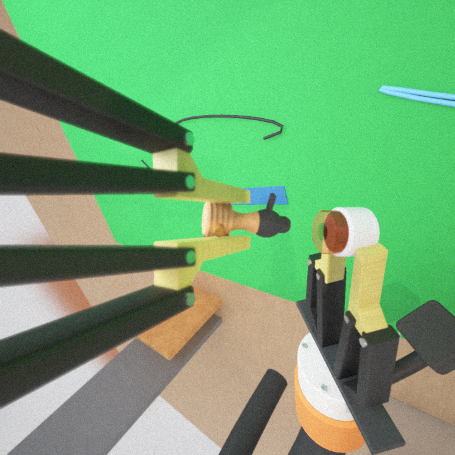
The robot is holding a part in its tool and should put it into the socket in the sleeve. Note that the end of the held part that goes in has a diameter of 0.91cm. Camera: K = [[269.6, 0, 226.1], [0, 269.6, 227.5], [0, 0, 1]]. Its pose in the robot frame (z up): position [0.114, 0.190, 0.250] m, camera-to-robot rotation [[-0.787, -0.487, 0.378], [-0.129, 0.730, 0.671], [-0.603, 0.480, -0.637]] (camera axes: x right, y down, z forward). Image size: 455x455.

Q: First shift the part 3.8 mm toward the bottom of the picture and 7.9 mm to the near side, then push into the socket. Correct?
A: Not yet. Tilt the part's tail end 4.6° toward the bottom of the picture and 2.5° to the far side, pivoting on its leading end. Then make that move, and slide it straight in.

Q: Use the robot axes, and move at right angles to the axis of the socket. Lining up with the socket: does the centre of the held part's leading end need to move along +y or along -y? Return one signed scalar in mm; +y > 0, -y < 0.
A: -2.6

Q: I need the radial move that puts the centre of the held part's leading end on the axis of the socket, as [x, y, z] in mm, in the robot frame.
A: [-6.0, -2.6, 5.8]

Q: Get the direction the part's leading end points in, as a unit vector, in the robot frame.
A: [-0.71, 0.09, -0.70]

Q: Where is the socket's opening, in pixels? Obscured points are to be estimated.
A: (322, 232)

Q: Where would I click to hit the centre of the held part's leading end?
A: (287, 225)

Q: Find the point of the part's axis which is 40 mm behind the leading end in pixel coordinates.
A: (213, 219)

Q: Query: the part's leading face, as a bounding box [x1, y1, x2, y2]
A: [284, 218, 290, 231]

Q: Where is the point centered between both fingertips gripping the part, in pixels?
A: (239, 219)

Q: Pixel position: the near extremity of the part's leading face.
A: (290, 225)

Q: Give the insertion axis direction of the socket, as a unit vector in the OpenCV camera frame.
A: [0.98, -0.01, 0.20]

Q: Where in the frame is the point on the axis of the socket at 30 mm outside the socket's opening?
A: (266, 232)

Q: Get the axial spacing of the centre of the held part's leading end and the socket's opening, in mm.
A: 15.4 mm

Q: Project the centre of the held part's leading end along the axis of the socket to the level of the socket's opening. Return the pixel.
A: (314, 224)

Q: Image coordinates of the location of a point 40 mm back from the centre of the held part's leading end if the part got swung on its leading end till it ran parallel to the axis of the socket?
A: (212, 225)
